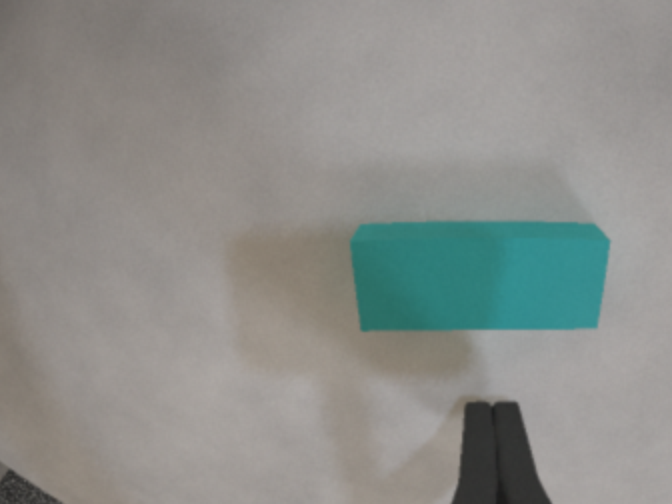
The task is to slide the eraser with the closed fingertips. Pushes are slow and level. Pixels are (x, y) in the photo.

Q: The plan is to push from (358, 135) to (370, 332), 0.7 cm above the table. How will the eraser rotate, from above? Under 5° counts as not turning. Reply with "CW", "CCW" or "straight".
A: CCW

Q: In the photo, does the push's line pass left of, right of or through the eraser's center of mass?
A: Left of it

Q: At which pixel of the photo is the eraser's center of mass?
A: (480, 274)

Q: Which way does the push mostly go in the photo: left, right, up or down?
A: down
